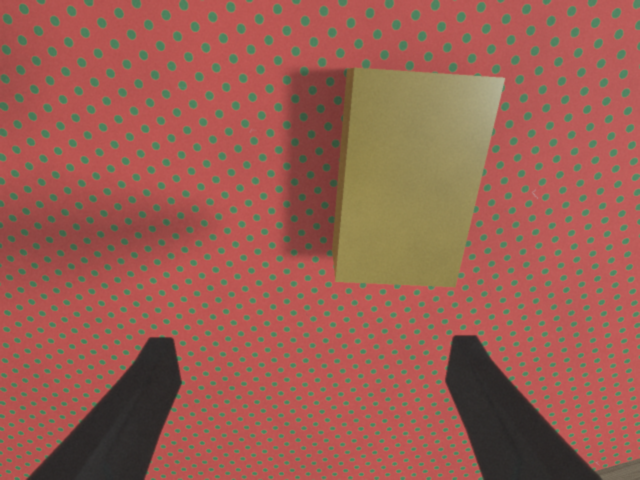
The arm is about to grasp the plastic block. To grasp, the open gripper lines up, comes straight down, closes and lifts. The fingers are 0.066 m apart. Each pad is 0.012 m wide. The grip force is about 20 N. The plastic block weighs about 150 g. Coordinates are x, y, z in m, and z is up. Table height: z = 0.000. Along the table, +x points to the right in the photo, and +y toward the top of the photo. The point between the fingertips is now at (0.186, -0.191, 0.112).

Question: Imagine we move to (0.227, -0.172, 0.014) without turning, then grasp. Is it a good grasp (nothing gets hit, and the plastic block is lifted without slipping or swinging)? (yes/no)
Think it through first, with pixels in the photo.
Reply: Open fingertips: (329, 178) and (471, 178)
Their height above the table: 0.014 m
Way in: clear.
The fingers overlap it by 0.020 m from their tips.
Width at the pads: 0.056 m
Once gripped, the pads press on it head-on.
Weight: about 150 g
Center of mass: (402, 180), 0.001 m horizontally from the middle of where it's gripped
The pads can hold that.
Answer: yes

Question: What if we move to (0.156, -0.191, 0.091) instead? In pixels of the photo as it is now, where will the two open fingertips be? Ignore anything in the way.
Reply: (101, 311) and (325, 309)

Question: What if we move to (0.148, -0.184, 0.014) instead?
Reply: (164, 205) and (303, 205)

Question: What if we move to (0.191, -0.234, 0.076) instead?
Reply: (241, 383) and (415, 381)

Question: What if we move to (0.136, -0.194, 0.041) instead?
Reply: (115, 249) and (273, 249)

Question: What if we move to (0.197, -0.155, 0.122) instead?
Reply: (194, 243) and (550, 242)

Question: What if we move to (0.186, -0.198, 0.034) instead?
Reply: (239, 250) and (388, 249)

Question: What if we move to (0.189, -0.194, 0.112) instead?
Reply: (192, 368) and (457, 366)

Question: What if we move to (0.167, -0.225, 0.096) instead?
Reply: (150, 409) and (357, 407)
